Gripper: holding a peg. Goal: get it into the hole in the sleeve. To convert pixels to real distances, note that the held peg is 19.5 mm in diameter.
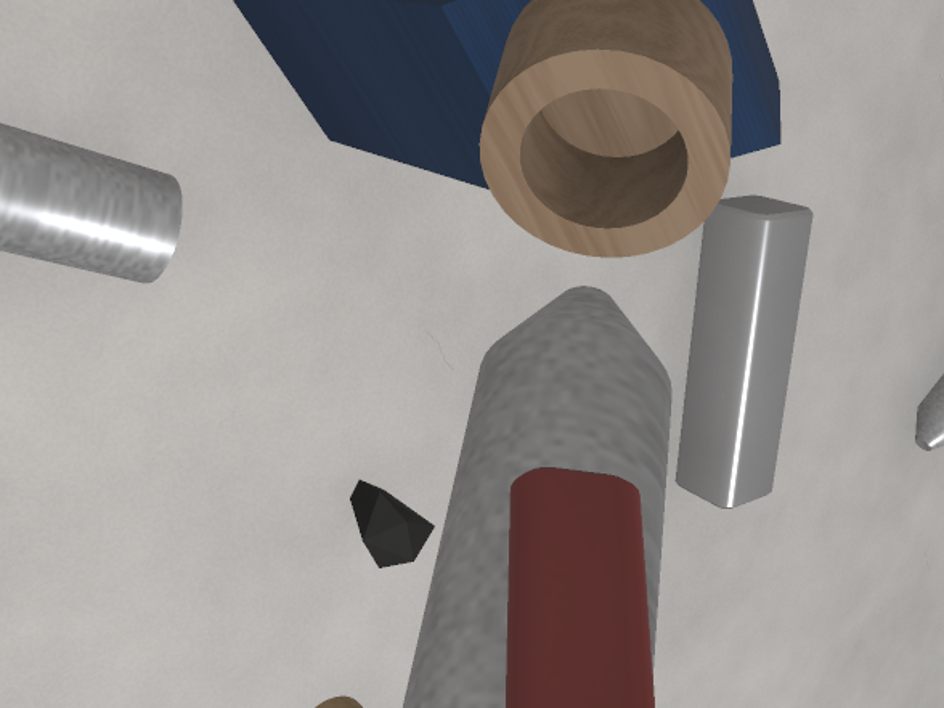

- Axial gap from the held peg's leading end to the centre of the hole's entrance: 25.5 mm
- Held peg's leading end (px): (586, 308)
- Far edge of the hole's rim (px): (593, 227)
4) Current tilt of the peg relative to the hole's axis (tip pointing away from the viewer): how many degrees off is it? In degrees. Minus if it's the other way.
-0.1
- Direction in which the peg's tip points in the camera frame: [0.13, -0.75, 0.65]
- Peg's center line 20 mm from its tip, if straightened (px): (564, 454)
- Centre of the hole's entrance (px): (603, 162)
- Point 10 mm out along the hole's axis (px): (595, 214)
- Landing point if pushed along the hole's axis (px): (607, 163)
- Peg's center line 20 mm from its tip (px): (564, 454)
